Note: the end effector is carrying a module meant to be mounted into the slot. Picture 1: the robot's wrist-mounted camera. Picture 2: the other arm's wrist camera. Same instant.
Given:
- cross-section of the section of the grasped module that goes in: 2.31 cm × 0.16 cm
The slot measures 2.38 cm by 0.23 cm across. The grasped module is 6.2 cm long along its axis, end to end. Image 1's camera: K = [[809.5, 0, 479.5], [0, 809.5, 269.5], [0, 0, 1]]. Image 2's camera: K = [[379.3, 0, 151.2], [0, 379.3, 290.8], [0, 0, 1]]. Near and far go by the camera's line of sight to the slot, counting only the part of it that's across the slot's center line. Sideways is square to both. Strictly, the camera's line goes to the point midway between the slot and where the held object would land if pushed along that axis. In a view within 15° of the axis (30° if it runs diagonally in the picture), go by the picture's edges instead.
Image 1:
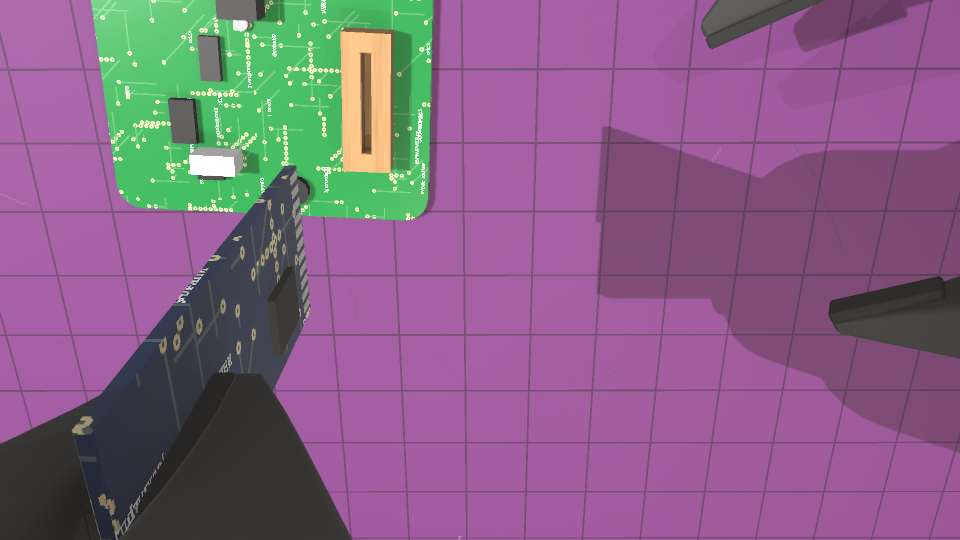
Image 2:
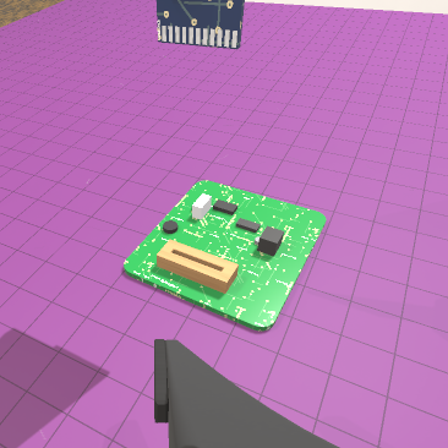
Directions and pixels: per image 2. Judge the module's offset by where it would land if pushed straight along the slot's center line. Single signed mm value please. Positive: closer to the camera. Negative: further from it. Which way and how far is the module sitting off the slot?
-0.8
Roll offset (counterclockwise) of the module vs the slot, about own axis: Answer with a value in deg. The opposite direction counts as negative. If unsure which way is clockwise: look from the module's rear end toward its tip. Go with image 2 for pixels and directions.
+3
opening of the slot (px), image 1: (366, 104)
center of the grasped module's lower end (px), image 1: (298, 240)
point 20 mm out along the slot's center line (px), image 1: (354, 126)
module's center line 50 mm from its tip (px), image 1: (170, 455)
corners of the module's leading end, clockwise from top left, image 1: (285, 165), (296, 165), (311, 309), (300, 309)
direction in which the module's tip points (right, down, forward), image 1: [0.03, -0.43, 0.90]
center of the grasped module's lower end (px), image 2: (197, 45)
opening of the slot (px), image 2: (196, 259)
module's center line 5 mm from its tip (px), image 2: (198, 22)
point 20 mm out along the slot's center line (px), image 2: (198, 222)
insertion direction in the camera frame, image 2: [0.06, 0.65, 0.76]
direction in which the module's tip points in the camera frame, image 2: [0.06, 0.68, 0.73]
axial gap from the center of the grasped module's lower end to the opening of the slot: 79.0 mm
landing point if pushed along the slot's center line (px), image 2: (192, 258)
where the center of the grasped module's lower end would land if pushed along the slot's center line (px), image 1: (366, 113)
